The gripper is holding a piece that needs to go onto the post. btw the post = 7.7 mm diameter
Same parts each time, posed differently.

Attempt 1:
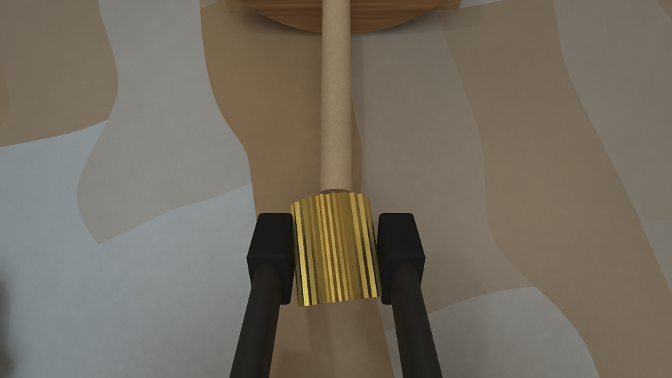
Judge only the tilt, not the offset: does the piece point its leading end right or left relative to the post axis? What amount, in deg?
7° left

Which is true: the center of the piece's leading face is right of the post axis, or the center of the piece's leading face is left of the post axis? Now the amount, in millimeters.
1.6 mm left
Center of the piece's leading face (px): (329, 204)
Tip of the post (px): (336, 193)
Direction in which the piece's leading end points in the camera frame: [-0.12, -0.95, 0.28]

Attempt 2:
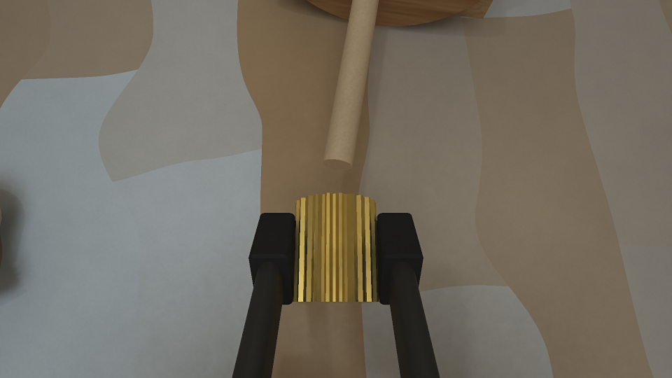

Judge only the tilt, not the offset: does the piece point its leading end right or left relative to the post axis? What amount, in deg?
9° left

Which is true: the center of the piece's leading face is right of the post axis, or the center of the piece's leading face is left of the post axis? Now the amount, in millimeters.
1.1 mm right
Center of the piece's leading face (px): (335, 203)
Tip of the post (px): (337, 164)
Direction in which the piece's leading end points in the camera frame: [0.00, -0.96, 0.29]

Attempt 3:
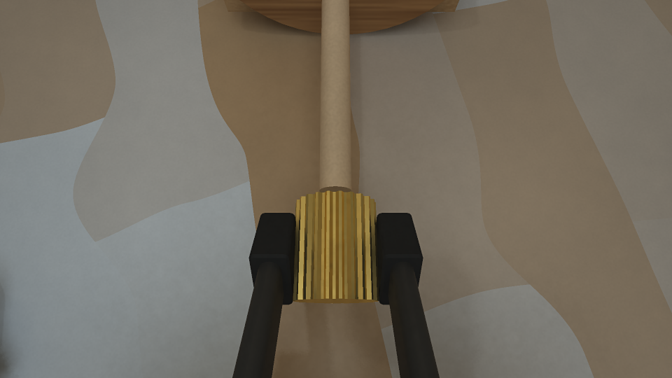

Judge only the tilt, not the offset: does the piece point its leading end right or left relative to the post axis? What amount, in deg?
0°

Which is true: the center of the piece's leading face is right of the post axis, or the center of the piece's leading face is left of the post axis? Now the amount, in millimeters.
0.1 mm right
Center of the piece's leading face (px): (335, 203)
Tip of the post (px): (335, 191)
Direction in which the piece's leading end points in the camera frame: [0.00, -0.94, 0.33]

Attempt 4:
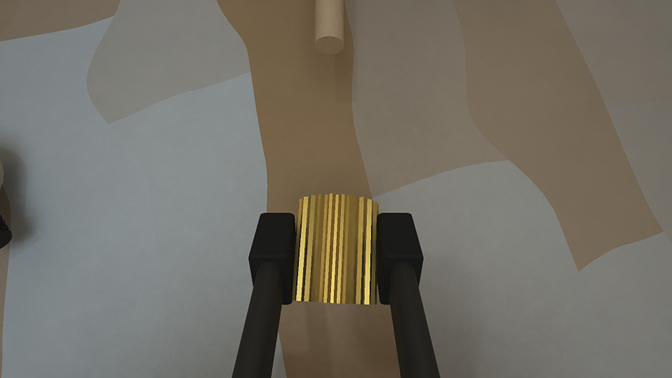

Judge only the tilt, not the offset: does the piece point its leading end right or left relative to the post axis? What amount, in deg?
3° right

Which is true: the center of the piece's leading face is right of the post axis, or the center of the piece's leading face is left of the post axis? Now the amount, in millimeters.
2.4 mm right
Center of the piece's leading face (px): (338, 203)
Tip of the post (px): (329, 45)
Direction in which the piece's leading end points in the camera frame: [0.05, -0.96, 0.26]

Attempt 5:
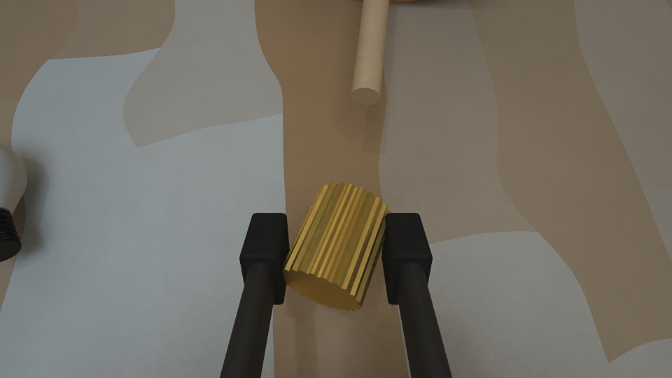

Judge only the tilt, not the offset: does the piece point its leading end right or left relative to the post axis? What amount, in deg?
14° right

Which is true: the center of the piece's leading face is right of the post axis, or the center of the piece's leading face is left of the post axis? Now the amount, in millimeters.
0.3 mm right
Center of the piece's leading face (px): (354, 206)
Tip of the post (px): (365, 96)
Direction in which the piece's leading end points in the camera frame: [0.36, -0.78, 0.51]

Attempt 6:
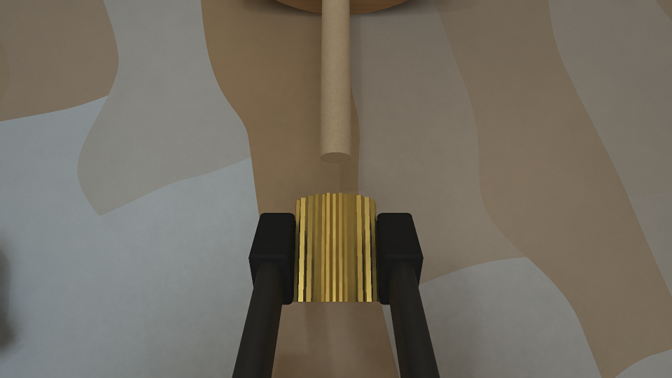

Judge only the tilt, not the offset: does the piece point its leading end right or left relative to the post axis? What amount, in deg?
0°

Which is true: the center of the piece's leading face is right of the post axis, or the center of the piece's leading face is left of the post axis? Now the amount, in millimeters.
0.0 mm
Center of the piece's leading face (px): (335, 203)
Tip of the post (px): (335, 158)
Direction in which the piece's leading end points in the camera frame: [0.00, -0.96, 0.29]

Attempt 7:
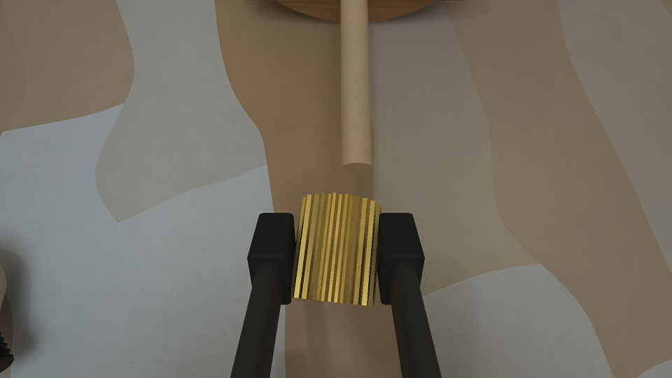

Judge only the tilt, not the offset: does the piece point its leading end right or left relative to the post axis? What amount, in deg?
6° right

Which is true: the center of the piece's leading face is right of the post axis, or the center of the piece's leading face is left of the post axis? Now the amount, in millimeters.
3.7 mm left
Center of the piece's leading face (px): (341, 203)
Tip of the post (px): (356, 168)
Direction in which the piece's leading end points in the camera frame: [0.11, -0.96, 0.28]
